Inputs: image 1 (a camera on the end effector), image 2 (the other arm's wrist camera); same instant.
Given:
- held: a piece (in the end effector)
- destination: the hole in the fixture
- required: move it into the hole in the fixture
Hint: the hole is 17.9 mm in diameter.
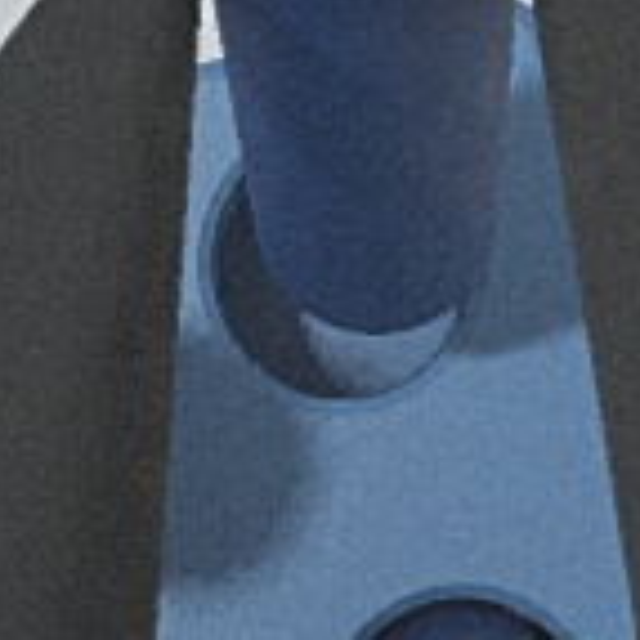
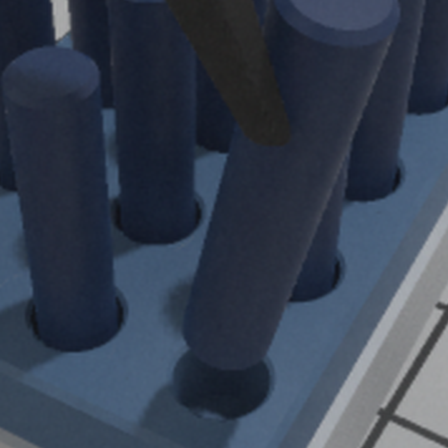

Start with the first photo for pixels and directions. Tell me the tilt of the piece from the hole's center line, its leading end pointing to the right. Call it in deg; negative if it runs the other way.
1
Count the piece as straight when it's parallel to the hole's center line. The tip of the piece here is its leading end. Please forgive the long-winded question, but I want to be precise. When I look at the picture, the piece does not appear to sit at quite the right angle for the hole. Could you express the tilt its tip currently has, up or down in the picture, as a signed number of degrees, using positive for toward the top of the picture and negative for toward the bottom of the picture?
-11°
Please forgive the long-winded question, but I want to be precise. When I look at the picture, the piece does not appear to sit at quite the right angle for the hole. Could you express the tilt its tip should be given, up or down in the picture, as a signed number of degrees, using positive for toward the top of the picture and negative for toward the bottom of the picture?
+11°
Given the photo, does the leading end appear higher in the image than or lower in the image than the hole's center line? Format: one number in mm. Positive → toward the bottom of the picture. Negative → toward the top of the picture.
-2.5
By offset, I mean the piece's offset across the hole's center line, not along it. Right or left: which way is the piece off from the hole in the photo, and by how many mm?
Right, 2.0 mm
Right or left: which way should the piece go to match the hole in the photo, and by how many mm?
Left, 2.0 mm
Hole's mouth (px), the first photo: (342,261)
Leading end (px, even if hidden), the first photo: (375,213)
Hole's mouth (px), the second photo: (221,376)
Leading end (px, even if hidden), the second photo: (225,335)
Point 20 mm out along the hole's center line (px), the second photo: (223,304)
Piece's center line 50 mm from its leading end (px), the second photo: (290,138)
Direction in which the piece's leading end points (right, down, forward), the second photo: [-0.11, 0.59, 0.80]
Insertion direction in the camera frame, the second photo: [0.04, 0.68, 0.73]
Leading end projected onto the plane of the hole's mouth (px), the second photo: (223,390)
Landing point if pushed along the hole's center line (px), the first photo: (372,222)
